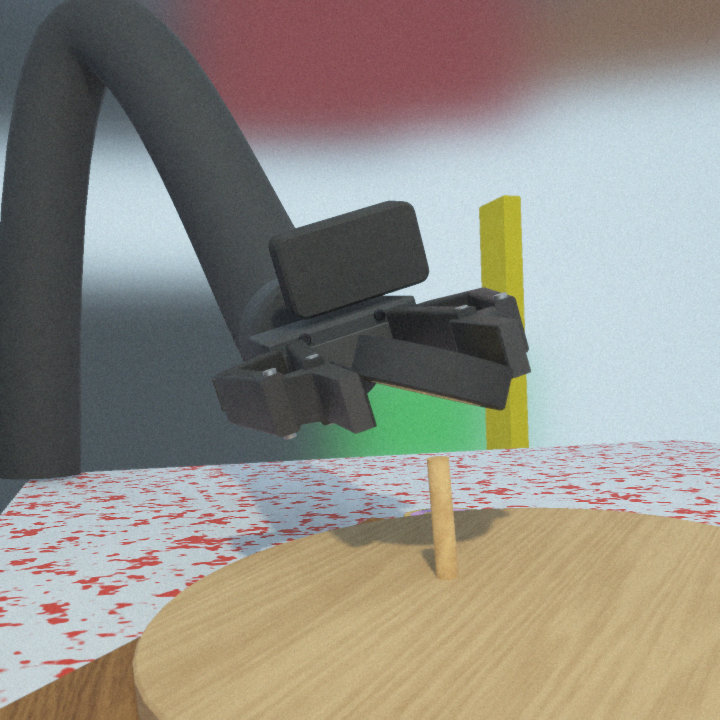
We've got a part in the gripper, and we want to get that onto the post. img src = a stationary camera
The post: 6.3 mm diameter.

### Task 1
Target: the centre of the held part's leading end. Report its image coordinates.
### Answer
(426, 393)
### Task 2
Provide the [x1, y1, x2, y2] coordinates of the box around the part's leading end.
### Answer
[349, 375, 504, 411]
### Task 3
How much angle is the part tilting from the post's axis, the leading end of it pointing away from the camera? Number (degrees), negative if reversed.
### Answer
-8
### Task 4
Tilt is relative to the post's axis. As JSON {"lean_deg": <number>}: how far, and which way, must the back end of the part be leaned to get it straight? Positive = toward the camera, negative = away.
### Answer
{"lean_deg": 8}
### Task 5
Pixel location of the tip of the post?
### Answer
(437, 458)
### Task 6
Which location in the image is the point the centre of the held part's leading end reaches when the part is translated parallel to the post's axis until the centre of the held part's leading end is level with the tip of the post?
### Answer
(430, 448)
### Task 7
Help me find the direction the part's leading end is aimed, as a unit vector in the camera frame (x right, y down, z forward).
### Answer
[-0.22, 0.97, -0.04]
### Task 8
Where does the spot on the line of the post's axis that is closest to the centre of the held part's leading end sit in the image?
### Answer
(432, 399)
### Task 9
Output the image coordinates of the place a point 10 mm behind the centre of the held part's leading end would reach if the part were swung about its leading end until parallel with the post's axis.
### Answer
(423, 360)
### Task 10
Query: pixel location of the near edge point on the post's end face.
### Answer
(437, 460)
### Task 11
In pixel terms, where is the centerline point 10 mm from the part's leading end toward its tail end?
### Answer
(433, 361)
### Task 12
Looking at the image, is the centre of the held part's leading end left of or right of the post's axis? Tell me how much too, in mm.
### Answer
Left, 1.8 mm
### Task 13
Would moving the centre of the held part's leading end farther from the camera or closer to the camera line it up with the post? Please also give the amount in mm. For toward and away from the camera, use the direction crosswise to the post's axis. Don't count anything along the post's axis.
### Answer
Closer, 15.1 mm
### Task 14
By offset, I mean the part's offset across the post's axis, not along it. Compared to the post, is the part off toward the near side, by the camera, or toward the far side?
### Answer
Toward the far side, 15.1 mm.
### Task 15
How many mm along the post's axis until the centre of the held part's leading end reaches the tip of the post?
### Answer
16.9 mm
